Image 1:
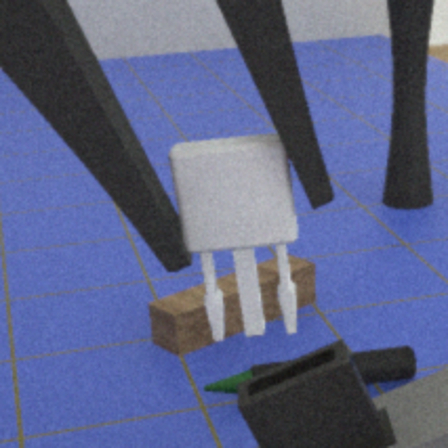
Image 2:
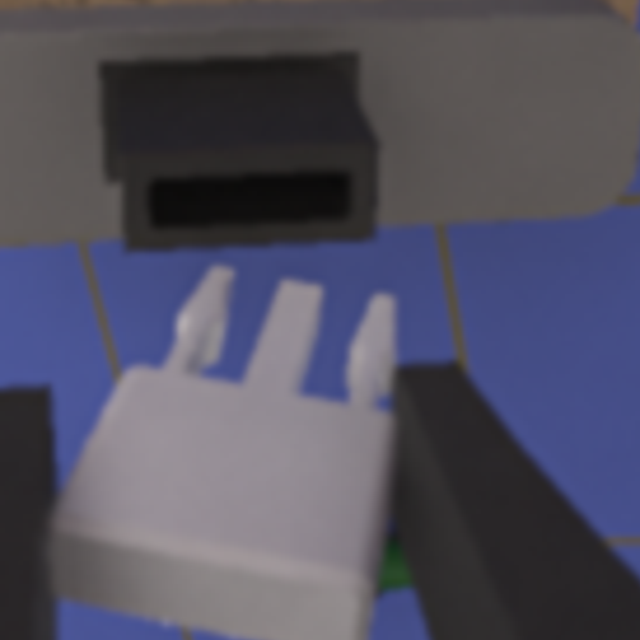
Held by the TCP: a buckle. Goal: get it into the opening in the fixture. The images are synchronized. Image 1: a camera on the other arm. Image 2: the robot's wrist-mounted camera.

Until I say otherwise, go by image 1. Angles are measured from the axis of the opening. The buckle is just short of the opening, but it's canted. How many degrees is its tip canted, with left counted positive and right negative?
+17°

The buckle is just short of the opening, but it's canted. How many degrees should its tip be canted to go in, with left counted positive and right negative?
-17°

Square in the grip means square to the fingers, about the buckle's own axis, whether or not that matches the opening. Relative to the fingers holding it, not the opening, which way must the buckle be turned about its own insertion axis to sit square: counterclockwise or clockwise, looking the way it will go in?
Counterclockwise

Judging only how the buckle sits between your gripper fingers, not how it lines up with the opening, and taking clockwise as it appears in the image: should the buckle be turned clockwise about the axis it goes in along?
No

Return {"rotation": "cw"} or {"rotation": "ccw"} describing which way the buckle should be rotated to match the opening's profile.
{"rotation": "ccw"}

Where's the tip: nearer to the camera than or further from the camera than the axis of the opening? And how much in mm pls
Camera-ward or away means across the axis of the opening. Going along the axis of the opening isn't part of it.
8.4 mm further

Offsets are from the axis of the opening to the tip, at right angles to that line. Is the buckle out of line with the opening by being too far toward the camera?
No
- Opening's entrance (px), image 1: (290, 372)
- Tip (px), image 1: (255, 331)
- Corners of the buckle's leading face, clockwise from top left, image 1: (216, 330), (296, 322), (296, 333), (214, 341)
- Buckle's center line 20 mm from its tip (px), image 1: (243, 254)
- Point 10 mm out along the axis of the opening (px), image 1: (273, 337)
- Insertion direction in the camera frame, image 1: [0.40, 0.79, 0.47]
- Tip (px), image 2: (301, 304)
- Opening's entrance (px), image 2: (251, 199)
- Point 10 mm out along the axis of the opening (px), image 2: (261, 241)
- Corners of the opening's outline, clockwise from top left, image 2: (147, 178), (353, 169), (352, 220), (148, 230)
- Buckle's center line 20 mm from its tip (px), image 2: (265, 405)
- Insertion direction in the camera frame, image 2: [-0.11, -0.40, 0.91]
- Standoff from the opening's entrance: 9.7 mm
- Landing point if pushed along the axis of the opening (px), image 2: (289, 261)
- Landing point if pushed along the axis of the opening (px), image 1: (272, 364)
